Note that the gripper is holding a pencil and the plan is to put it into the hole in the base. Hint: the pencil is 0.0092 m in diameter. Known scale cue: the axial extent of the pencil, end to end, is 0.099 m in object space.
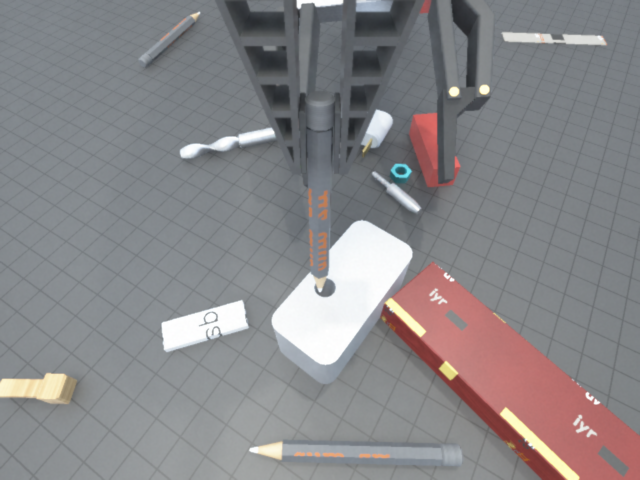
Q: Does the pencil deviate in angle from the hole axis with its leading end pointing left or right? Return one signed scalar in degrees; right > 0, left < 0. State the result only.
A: -0.6
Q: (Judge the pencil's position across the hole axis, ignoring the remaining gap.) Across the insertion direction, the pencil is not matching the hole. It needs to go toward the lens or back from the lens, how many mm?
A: Back from the lens, 4.0 mm.
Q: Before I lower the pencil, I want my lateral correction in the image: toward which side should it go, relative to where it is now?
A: The right.
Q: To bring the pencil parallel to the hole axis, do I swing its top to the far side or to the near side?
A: near side
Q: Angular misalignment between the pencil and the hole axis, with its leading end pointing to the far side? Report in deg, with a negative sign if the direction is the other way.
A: -10.4
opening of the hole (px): x=325, y=287
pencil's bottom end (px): x=319, y=291
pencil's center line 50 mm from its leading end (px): x=319, y=215
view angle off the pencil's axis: 36.4°
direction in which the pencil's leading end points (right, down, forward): [0.00, 0.69, 0.72]
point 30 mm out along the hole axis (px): x=325, y=256
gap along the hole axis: 4.0 mm
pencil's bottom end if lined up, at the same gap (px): x=325, y=283
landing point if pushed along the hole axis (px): x=320, y=294
